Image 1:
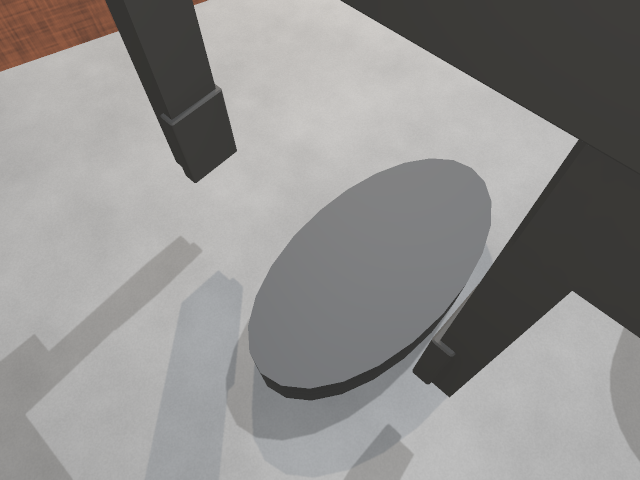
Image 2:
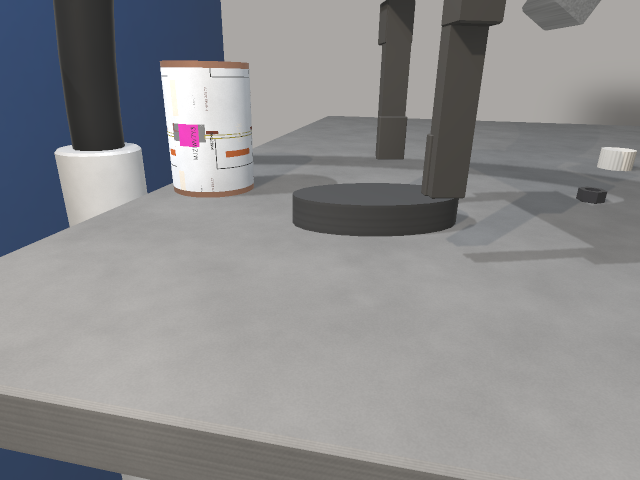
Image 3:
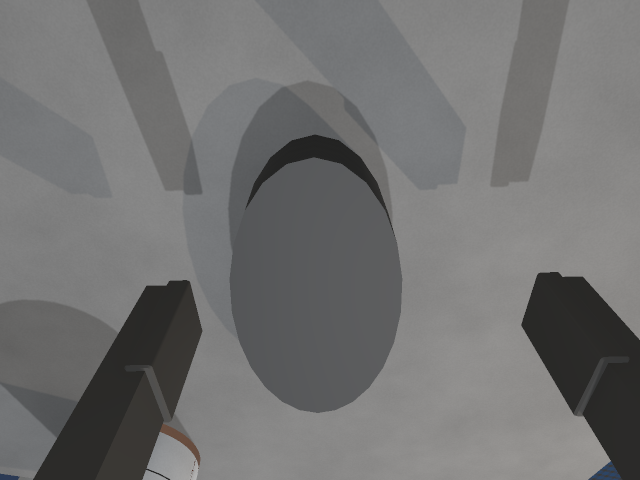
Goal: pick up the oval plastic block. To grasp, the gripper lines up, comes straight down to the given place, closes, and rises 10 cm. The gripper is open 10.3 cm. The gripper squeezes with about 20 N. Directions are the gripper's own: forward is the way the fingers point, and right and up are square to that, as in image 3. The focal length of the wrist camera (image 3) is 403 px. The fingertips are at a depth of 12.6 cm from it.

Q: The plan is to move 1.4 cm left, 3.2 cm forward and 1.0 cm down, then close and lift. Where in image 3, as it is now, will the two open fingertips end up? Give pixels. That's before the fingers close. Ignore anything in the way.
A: [187, 270] and [449, 265]

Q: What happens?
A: It's held firmly, and lifts cleanly.

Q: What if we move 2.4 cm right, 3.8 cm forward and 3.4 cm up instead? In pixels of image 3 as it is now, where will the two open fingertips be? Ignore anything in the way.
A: [274, 158] and [573, 150]
